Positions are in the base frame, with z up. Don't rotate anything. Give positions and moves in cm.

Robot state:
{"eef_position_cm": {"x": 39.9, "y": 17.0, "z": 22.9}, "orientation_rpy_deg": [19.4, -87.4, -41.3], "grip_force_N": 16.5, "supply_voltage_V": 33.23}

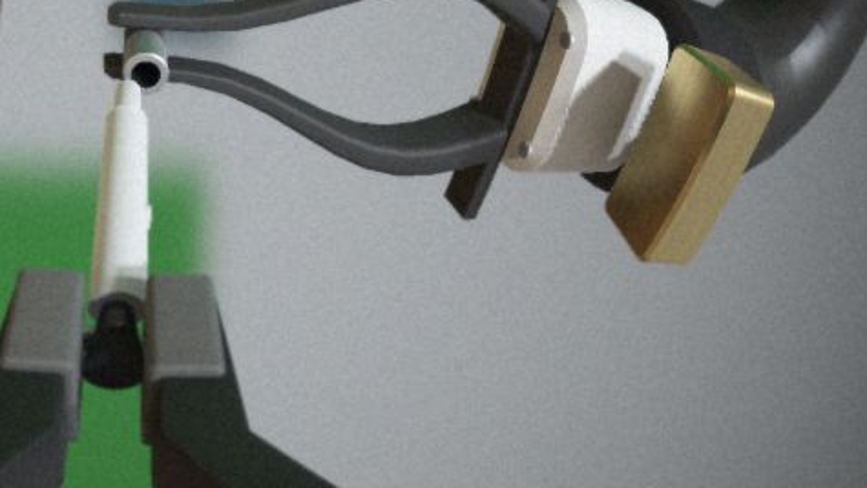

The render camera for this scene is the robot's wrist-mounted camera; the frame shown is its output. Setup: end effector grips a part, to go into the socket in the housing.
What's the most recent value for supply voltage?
33.23 V
